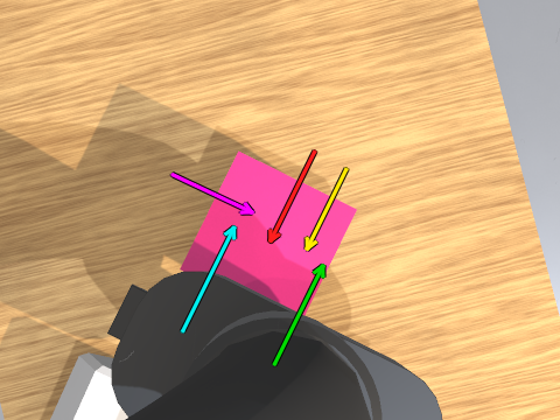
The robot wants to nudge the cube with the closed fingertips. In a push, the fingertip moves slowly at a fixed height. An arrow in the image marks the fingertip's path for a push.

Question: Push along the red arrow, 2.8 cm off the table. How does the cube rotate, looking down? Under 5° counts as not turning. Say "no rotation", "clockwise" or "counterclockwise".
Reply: no rotation
